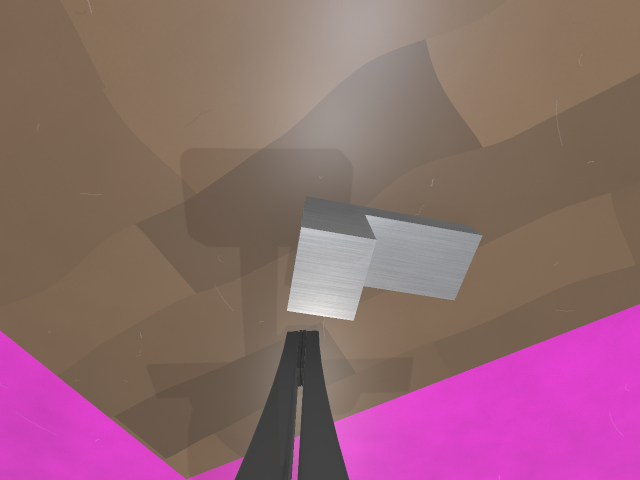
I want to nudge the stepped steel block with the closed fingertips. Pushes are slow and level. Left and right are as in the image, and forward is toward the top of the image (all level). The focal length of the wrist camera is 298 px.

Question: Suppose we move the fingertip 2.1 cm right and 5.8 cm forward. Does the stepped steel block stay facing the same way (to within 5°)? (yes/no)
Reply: no
